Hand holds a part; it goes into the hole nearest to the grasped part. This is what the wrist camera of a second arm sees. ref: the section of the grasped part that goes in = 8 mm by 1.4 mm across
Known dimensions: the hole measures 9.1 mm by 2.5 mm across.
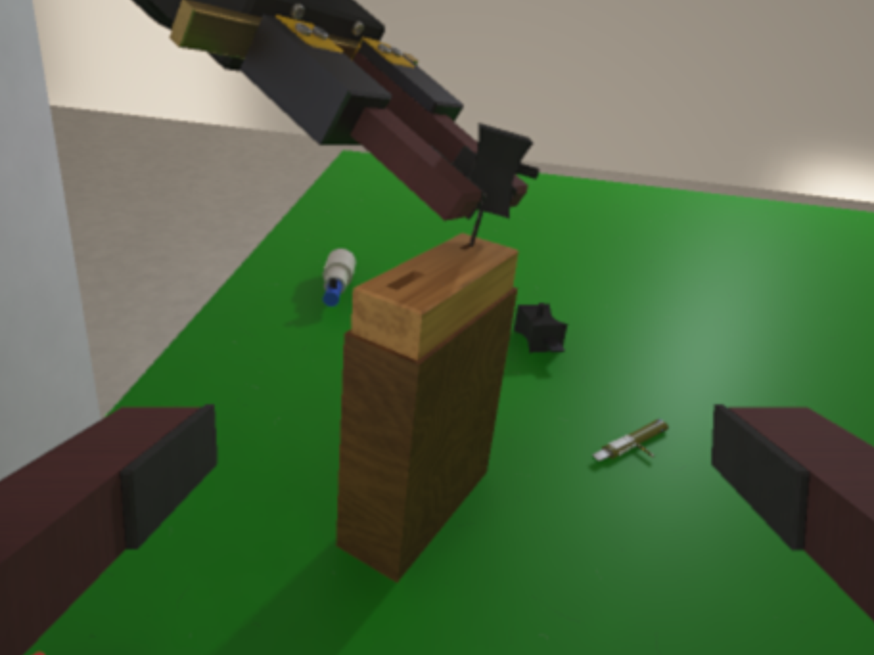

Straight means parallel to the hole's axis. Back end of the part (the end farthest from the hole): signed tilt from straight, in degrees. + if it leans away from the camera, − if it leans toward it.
6.6°
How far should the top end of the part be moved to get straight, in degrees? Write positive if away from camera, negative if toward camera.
-6.6°
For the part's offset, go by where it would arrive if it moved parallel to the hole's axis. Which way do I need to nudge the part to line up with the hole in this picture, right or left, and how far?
Left, 1 mm
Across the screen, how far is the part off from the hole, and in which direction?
1 mm to the right
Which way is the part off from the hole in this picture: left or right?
right
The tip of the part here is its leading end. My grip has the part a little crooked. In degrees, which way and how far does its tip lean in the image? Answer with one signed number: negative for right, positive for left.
8.9°
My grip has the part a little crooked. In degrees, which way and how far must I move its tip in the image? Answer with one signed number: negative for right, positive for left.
-8.9°
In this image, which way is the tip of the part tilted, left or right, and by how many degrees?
Left, 8.9 degrees
